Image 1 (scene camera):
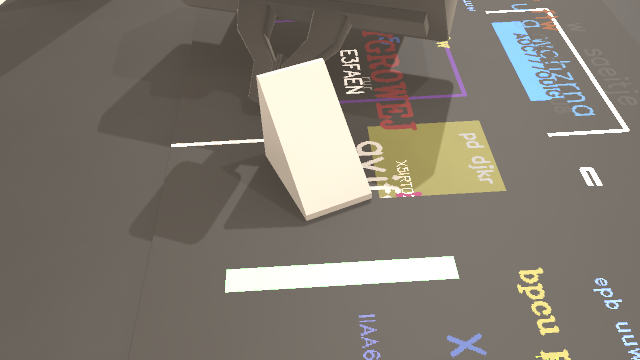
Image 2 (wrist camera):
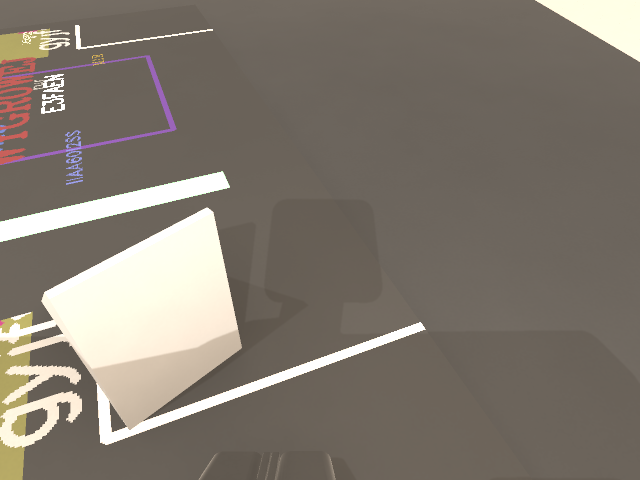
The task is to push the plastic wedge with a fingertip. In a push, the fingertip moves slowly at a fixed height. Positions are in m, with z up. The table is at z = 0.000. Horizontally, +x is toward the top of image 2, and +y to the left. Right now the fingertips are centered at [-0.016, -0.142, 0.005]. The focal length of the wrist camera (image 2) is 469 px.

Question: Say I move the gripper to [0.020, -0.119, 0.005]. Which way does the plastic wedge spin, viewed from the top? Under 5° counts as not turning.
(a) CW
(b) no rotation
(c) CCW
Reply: c

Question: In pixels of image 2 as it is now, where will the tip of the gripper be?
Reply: [190, 324]

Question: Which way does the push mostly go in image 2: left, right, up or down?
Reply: up
